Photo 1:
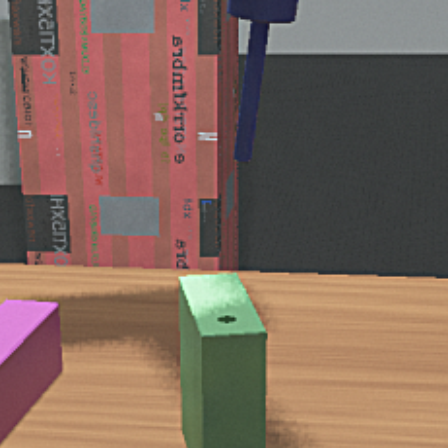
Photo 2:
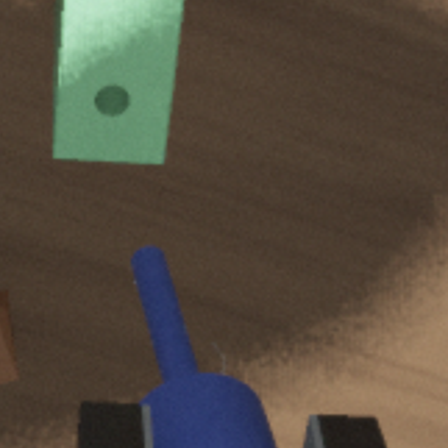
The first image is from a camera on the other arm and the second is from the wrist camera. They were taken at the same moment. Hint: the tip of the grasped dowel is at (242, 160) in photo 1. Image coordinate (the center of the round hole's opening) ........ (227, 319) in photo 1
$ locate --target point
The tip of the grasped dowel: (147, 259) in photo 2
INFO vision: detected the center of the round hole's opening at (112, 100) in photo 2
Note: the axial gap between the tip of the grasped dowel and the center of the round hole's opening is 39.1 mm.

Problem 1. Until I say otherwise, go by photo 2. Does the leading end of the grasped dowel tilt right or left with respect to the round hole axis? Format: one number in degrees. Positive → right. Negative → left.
-7
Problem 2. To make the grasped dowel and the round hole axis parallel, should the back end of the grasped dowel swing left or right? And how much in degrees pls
7° left
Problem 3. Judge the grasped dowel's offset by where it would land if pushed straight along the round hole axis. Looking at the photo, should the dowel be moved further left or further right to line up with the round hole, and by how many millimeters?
Further left, 3.5 mm
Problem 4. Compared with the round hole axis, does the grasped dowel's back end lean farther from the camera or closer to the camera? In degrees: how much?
1° farther
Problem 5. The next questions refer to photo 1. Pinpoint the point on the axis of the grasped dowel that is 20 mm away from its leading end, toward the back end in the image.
(253, 72)
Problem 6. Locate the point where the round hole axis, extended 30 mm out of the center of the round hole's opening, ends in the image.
(227, 199)
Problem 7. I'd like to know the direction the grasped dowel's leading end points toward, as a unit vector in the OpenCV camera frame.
[-0.09, 0.87, 0.49]
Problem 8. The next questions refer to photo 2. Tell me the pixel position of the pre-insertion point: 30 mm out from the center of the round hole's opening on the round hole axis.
(117, 217)
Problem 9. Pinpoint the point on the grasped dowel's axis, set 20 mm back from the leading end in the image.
(176, 359)
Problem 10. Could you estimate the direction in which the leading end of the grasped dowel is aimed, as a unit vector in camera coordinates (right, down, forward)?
[-0.10, -0.67, 0.73]
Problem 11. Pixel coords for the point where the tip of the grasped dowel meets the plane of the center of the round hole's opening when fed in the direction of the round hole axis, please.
(137, 101)
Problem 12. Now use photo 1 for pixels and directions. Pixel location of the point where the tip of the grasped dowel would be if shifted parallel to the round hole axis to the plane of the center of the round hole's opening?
(241, 318)
